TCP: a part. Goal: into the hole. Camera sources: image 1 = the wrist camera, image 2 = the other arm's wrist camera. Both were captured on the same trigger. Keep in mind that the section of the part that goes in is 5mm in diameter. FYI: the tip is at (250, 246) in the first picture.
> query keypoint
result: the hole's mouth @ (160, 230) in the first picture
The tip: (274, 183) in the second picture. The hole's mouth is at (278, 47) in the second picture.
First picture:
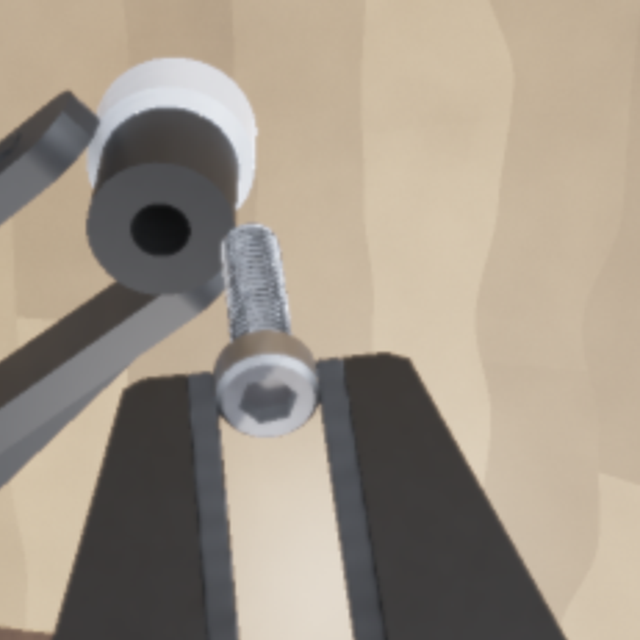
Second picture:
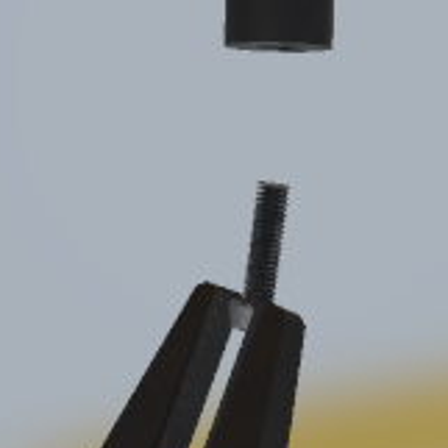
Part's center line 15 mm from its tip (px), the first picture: (262, 352)
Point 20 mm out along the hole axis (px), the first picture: (144, 339)
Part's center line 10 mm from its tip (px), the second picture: (264, 252)
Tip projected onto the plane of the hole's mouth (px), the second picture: (277, 55)
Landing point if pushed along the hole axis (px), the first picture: (254, 151)

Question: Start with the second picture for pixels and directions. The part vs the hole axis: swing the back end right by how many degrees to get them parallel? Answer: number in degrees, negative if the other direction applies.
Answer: 6

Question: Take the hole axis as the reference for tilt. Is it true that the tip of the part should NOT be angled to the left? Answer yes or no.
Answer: no

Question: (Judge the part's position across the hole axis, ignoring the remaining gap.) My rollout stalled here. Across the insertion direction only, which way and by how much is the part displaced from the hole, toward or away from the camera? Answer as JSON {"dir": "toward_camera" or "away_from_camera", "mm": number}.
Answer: {"dir": "away_from_camera", "mm": 12.4}

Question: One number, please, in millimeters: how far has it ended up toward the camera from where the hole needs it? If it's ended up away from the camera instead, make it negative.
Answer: -12.4 mm

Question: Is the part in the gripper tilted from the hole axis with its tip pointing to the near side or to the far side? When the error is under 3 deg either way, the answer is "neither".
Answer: neither

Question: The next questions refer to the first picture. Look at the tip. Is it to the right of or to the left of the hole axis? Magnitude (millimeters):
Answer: Right, 8.2 mm

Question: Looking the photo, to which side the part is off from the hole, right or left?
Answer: Right
